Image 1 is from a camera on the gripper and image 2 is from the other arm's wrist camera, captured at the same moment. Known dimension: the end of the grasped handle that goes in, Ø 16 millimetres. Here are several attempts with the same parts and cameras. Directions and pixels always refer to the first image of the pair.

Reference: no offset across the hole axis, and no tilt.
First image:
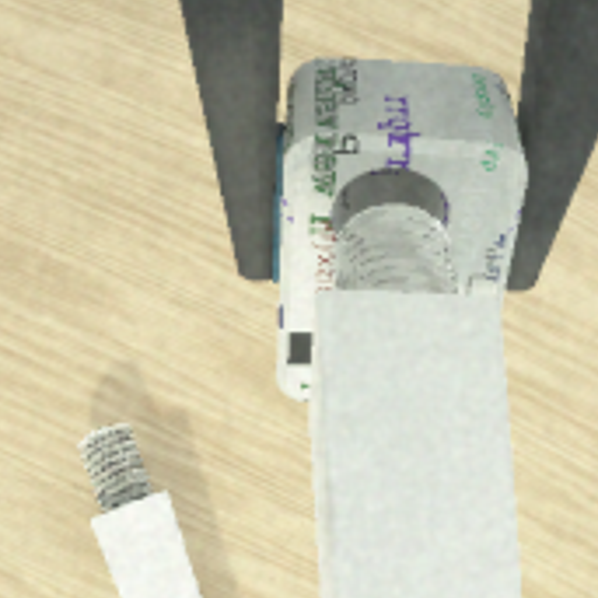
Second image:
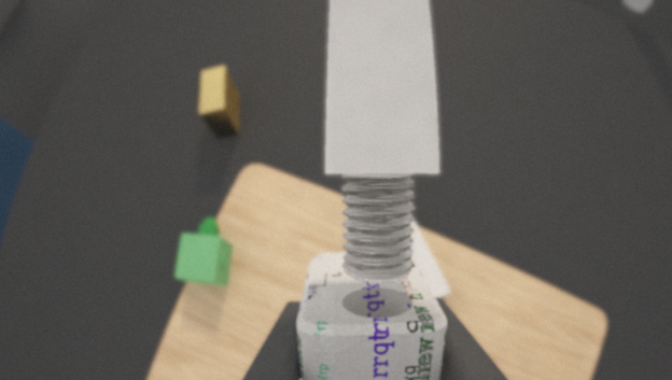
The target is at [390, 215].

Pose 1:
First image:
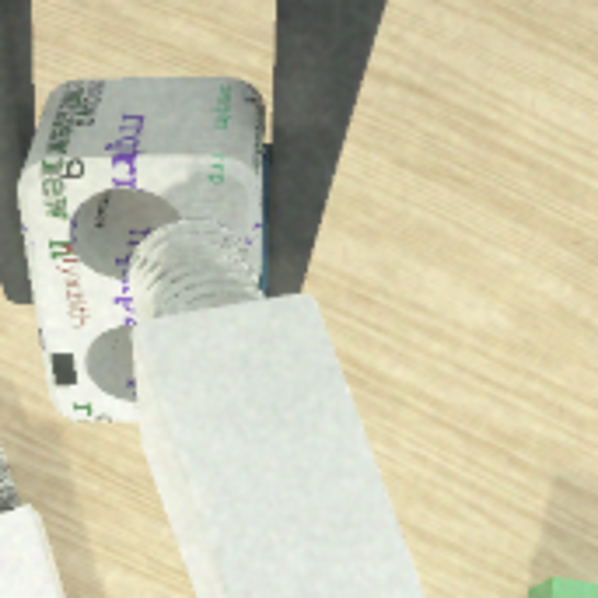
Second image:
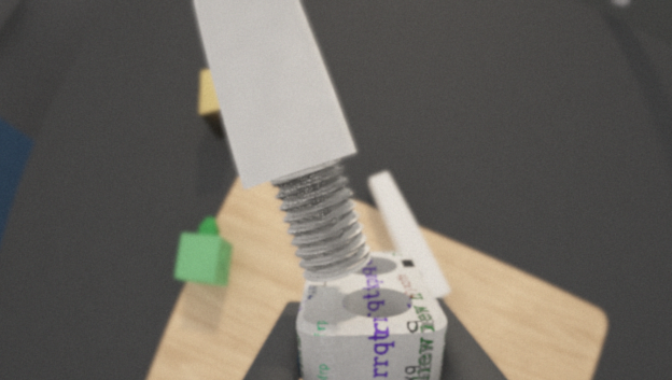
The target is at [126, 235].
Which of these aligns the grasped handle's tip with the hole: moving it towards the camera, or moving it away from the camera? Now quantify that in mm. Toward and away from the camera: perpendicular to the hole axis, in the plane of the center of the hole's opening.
Away, 3.6 mm
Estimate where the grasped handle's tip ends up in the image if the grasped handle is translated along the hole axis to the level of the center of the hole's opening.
[190, 222]

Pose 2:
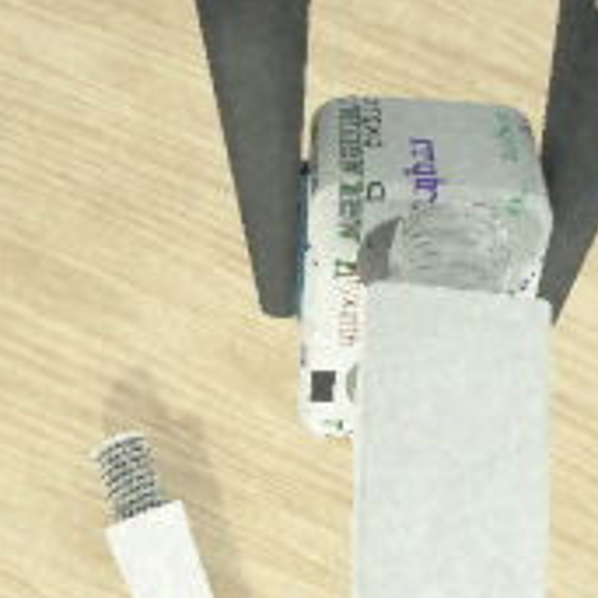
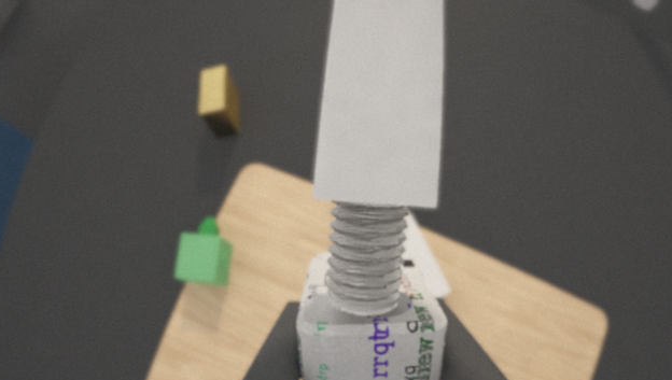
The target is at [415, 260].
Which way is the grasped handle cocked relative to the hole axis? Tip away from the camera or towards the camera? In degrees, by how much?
Away, 1°
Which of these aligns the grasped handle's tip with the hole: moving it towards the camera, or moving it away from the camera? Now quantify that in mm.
Away, 5.2 mm
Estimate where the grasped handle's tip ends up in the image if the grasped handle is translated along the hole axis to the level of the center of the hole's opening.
[448, 228]

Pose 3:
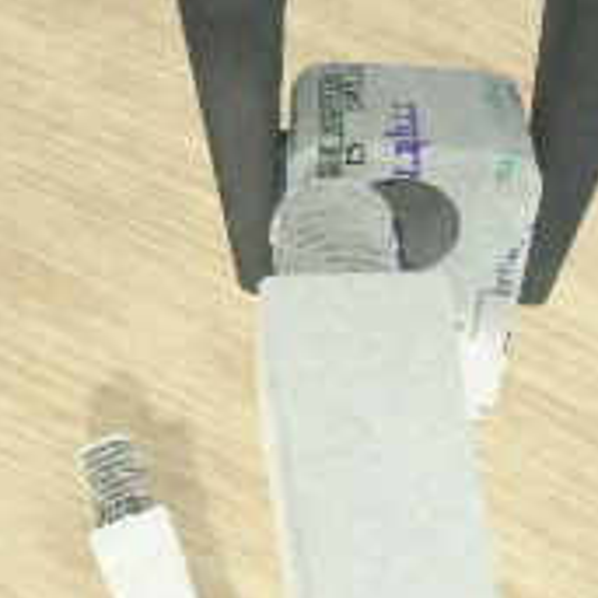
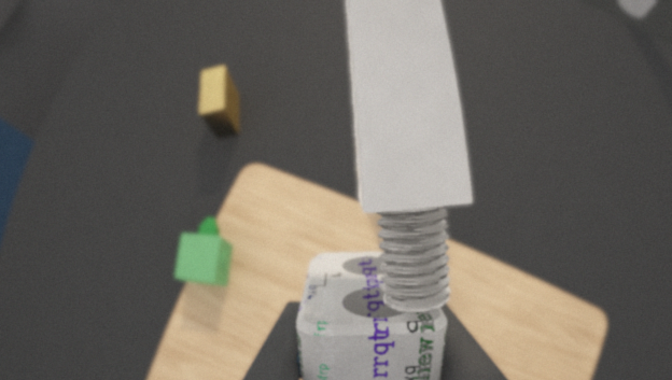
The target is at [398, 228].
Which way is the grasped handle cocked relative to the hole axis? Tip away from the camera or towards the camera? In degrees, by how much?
Towards, 3°
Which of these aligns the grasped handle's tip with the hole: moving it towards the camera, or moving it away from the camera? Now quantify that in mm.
Away, 2.0 mm
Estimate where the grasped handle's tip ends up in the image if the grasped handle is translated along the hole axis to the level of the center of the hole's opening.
[330, 218]

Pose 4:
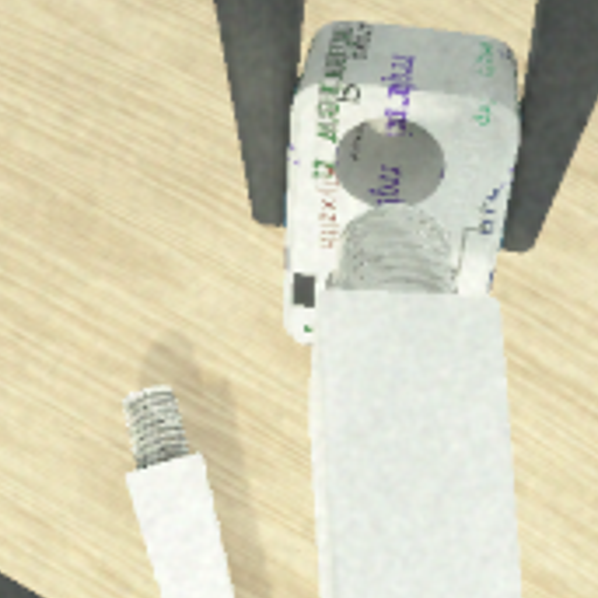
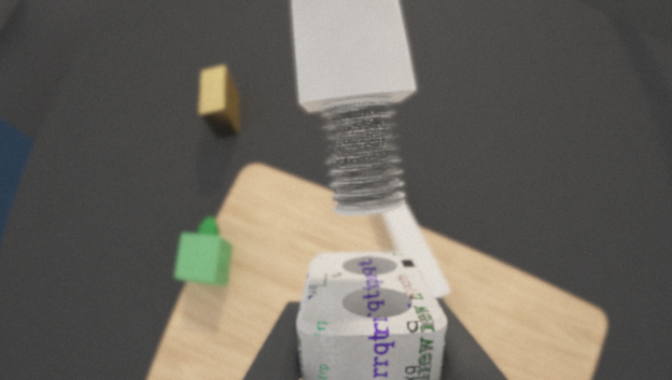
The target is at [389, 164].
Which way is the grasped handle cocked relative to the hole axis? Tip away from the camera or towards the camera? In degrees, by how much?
Towards, 1°
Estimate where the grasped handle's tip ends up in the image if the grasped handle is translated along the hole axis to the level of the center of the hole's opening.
[402, 165]
